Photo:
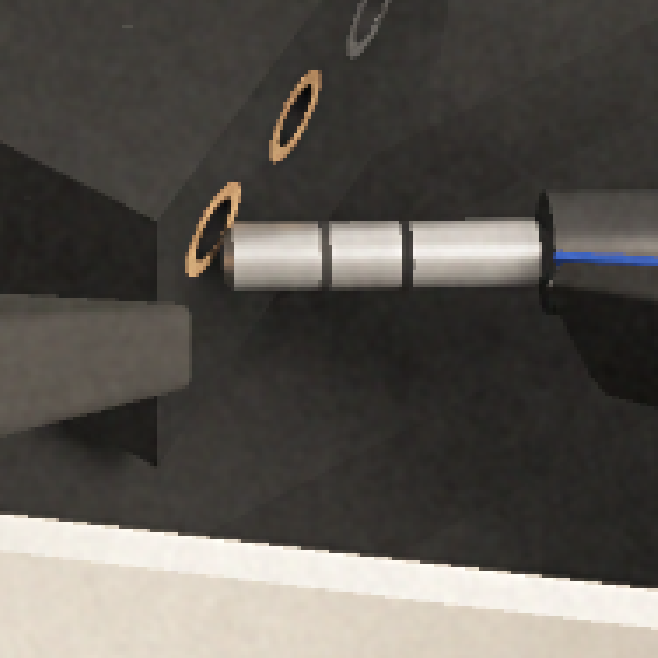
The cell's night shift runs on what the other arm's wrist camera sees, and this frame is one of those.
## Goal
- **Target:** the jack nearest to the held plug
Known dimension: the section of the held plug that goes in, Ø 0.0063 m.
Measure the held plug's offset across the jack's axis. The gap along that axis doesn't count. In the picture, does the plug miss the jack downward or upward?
It misses downward in the picture.
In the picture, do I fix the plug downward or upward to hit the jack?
Fix it upward in the picture.
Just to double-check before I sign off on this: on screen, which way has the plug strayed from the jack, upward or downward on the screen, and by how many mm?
Downward, 2.0 mm
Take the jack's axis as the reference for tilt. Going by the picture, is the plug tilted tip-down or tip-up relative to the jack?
tip-down
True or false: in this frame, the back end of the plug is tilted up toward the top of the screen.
True
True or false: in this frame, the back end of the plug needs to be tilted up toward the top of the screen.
False
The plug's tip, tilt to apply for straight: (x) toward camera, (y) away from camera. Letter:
y
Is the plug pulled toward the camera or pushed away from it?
pushed
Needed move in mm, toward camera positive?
2.6 mm
